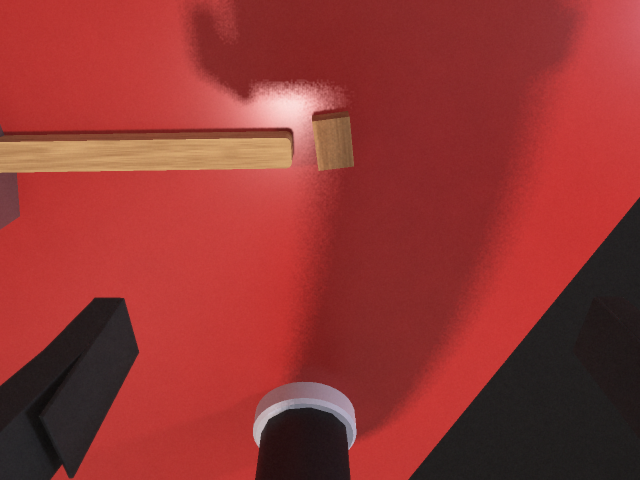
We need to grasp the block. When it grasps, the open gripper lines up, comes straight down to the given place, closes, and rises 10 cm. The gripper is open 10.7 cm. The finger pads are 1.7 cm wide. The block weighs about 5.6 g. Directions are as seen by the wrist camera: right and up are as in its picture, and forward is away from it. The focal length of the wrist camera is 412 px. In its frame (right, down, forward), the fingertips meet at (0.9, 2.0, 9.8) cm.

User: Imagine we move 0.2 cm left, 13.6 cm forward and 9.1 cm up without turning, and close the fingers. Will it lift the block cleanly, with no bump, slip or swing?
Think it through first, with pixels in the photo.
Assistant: Open fingertips: (237, 116) and (425, 116)
Their height above the table: 1.1 cm
Way in: clear.
The fingers overlap it by 0.5 cm from their tips.
Width at the pads: 2.1 cm
Once gripped, the pads press on it head-on.
Weight: about 5.6 g
Center of mass: (333, 141), 1.2 cm horizontally from the middle of where it's gripped
The pads can hold that.
Answer: Yes
